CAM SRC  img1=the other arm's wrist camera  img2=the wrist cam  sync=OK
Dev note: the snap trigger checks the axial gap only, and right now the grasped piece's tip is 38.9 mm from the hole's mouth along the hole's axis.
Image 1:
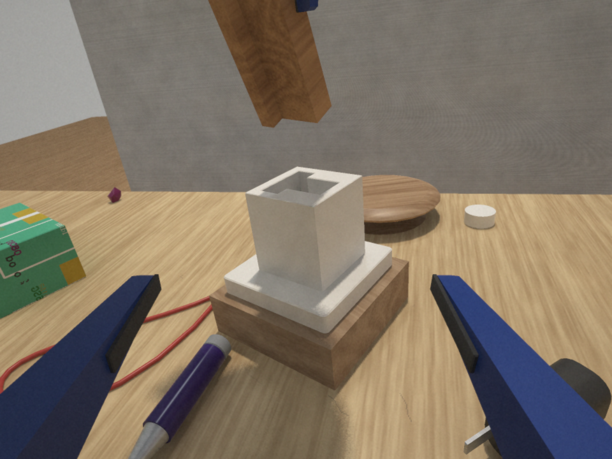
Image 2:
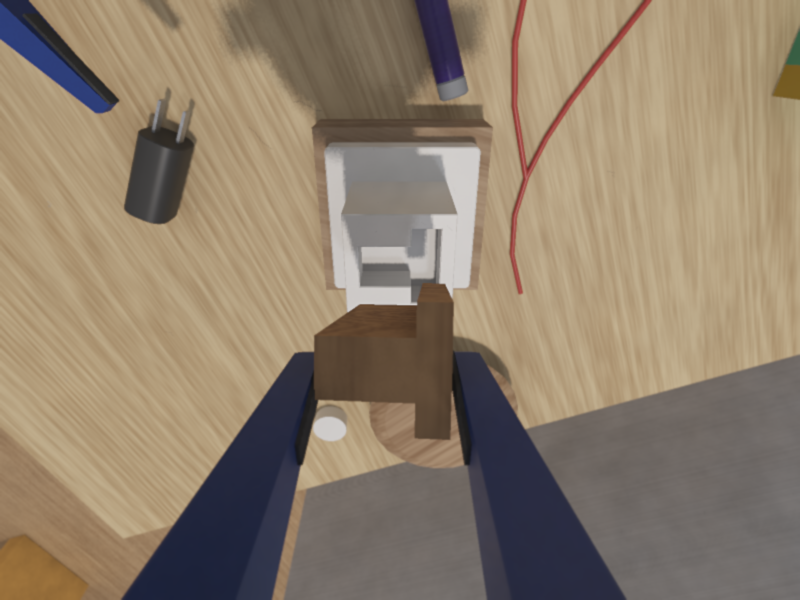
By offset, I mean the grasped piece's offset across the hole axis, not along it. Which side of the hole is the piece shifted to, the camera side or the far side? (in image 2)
The far side, 4.5 mm.

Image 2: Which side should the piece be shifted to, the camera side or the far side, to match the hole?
The camera side, 4.5 mm.

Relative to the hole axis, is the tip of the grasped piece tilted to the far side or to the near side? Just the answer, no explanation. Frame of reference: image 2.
Far side

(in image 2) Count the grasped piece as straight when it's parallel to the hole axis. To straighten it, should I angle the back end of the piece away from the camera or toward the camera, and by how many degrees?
Away from the camera, 24 degrees

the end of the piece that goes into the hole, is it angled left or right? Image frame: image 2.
right

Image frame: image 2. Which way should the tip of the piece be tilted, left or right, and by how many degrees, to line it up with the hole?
Left, 4 degrees
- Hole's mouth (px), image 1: (304, 183)
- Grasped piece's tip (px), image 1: (300, 111)
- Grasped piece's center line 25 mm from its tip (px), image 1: (285, 67)
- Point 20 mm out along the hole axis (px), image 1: (300, 149)
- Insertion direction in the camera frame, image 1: [0.10, 0.89, 0.45]
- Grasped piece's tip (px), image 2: (401, 324)
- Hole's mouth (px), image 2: (399, 267)
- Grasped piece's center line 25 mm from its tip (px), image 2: (396, 337)
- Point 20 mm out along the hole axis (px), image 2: (399, 289)
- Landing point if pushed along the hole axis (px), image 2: (401, 277)
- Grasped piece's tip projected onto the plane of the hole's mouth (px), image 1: (307, 180)
